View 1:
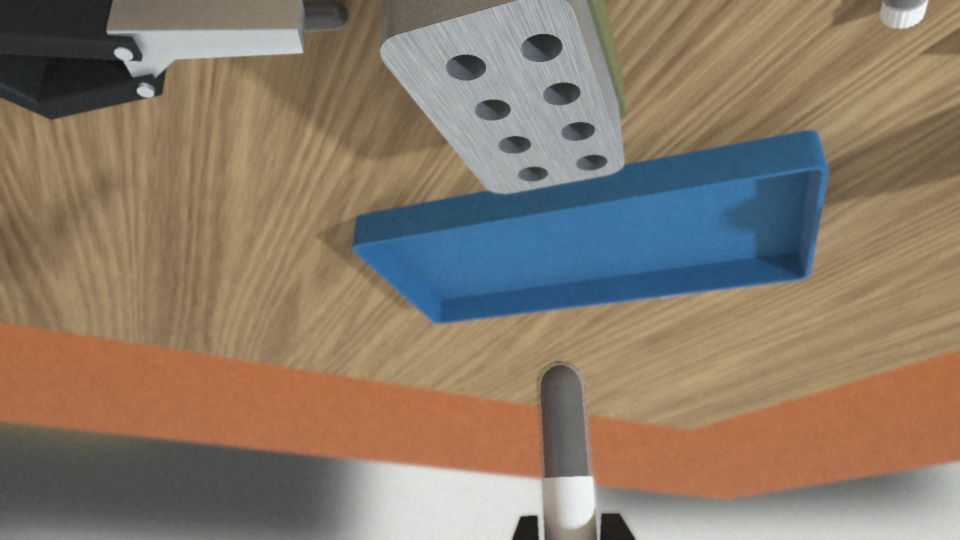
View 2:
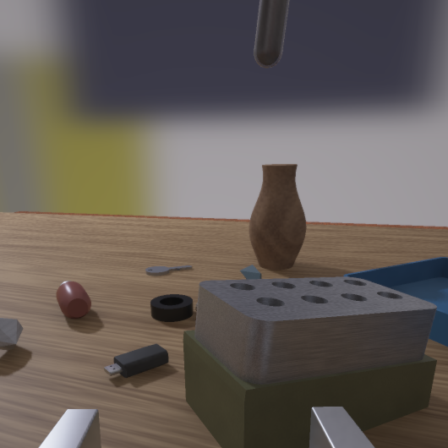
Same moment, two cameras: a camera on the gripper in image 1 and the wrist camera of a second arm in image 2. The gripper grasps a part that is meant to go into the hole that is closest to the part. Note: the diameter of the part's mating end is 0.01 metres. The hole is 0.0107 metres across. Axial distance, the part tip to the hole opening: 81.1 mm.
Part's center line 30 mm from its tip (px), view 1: (569, 516)
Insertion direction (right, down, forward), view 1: [-0.02, -0.94, 0.35]

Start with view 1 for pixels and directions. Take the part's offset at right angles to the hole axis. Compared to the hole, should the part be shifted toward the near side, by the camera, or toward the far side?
Toward the far side, 1.6 mm.

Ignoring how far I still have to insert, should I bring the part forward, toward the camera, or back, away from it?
I should bring it back.
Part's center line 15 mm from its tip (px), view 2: (272, 18)
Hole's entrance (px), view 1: (541, 48)
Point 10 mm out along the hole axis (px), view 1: (543, 81)

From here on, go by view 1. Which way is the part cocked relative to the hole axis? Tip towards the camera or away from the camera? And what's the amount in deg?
0°
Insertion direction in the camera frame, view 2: [-0.09, 0.95, 0.30]
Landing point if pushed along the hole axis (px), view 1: (539, 44)
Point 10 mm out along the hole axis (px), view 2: (245, 262)
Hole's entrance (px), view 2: (242, 286)
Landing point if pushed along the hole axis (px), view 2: (239, 286)
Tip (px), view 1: (559, 361)
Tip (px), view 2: (266, 67)
